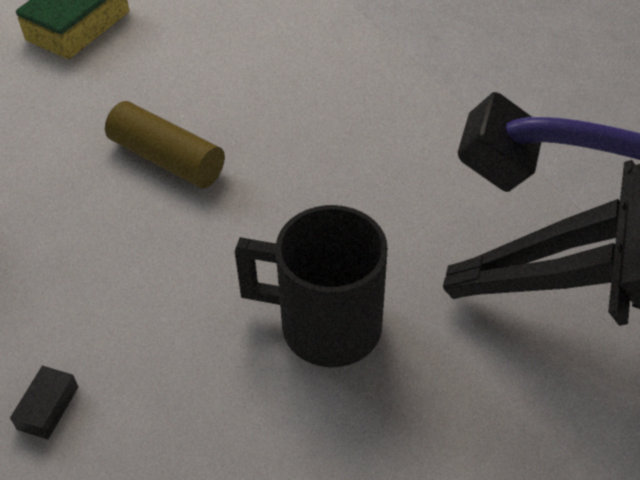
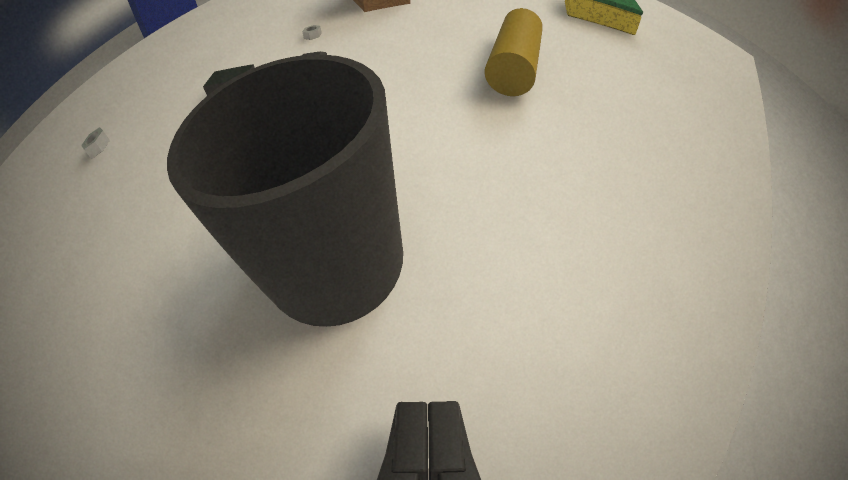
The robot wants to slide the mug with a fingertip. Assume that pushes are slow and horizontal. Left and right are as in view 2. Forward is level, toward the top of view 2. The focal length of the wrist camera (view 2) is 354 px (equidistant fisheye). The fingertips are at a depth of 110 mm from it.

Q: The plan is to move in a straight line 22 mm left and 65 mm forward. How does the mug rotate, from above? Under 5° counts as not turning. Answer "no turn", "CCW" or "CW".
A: CCW

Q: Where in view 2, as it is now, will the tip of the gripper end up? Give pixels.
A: (373, 252)

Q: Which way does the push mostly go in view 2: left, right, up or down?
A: up
